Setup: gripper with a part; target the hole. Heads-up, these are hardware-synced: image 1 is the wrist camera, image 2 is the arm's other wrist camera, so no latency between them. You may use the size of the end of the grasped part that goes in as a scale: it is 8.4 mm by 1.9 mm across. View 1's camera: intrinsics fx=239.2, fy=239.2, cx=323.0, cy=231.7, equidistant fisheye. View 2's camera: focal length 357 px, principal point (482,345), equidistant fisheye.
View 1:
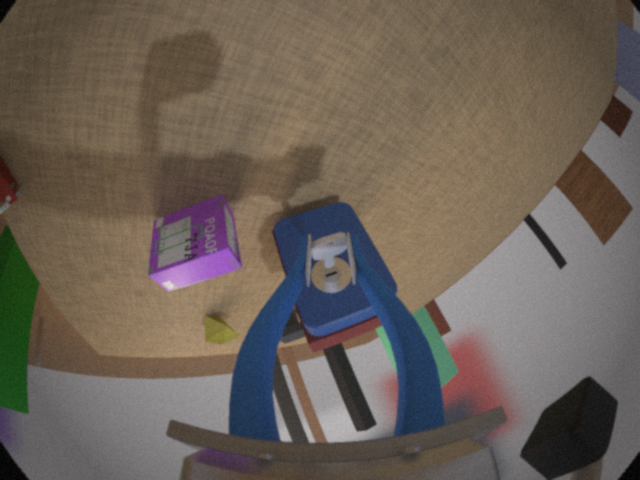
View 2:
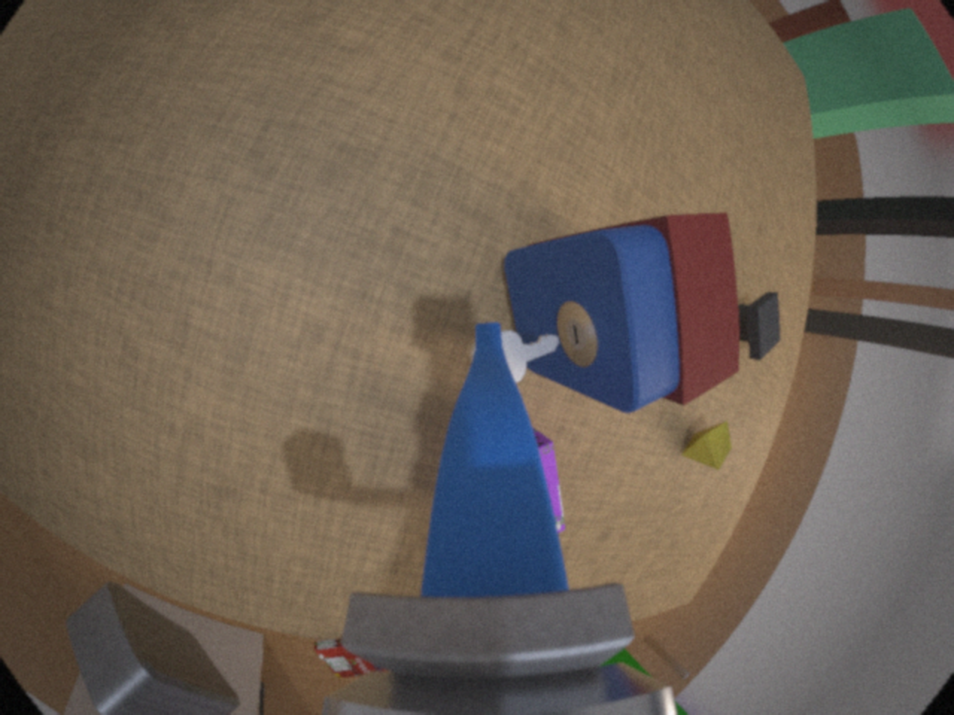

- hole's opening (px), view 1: (331,274)
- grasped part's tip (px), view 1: (330,266)
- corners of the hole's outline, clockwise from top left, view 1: (325,274), (336,270), (337,273), (326,277)
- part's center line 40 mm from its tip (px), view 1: (329,238)
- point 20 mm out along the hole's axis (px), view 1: (330,260)
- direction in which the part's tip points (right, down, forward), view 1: [0.04, 0.52, 0.86]
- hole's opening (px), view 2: (575,334)
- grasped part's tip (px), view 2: (556,339)
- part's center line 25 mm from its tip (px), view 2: (508,357)
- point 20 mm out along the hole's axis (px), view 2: (537,346)
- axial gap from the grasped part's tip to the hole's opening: 9.0 mm
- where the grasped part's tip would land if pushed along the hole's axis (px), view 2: (573,334)
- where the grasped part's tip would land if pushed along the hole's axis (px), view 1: (330,271)
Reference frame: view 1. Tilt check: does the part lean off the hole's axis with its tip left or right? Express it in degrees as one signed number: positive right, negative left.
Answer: 0
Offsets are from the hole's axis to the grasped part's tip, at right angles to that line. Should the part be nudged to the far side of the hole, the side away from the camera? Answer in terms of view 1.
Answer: No
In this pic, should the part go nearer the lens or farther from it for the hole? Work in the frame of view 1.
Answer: Nearer
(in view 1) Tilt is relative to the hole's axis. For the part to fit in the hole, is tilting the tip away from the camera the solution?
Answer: No
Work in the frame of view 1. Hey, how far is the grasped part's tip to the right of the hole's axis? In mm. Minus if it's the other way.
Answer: -0.6
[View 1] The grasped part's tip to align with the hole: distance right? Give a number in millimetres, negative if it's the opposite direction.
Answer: 0.6
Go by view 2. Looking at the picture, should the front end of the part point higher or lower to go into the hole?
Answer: lower
